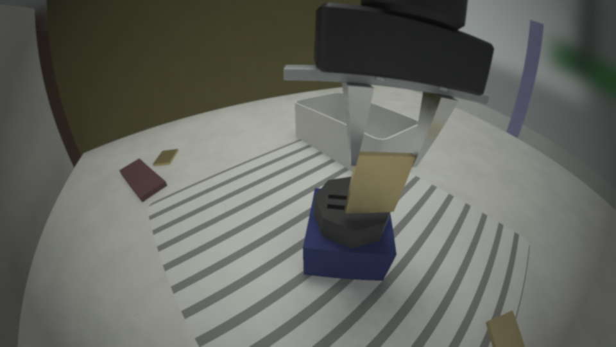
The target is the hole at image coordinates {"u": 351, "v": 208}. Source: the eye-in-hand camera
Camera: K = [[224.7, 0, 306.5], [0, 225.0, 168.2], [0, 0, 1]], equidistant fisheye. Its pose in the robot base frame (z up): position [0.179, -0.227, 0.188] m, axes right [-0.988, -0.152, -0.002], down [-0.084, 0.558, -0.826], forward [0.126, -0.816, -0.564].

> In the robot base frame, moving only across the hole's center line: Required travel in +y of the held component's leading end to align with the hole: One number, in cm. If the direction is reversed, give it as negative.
-0.94
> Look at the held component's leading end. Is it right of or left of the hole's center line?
Right
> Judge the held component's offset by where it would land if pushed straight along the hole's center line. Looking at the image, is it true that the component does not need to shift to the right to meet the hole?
Yes
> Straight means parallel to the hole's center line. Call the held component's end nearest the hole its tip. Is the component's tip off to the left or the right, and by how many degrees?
The left, 3.0°
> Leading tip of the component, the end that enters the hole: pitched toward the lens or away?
Away
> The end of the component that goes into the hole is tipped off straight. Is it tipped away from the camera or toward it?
away
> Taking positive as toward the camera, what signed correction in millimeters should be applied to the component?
-7.1 mm
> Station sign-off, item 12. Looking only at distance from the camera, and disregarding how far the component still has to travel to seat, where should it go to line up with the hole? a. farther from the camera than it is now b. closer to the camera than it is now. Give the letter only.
a
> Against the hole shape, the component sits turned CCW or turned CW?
CCW
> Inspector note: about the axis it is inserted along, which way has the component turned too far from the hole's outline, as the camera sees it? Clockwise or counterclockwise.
counterclockwise
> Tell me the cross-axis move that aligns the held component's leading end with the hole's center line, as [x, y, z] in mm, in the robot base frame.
[12.9, -9.4, 0.0]
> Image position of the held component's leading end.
(369, 210)
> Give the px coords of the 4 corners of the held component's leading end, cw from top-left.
(344, 208), (392, 207), (393, 211), (345, 213)
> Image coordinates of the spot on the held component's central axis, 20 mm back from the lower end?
(376, 190)
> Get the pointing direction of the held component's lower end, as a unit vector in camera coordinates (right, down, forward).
[-0.03, 0.78, 0.62]
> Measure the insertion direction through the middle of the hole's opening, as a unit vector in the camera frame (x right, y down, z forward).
[0.00, 0.83, 0.56]
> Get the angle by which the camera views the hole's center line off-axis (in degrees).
46.5
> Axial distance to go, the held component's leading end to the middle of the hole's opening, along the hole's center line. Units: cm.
0.82 cm
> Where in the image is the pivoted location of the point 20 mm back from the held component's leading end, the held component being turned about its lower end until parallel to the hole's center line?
(374, 189)
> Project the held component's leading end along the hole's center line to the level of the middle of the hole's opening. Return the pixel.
(367, 218)
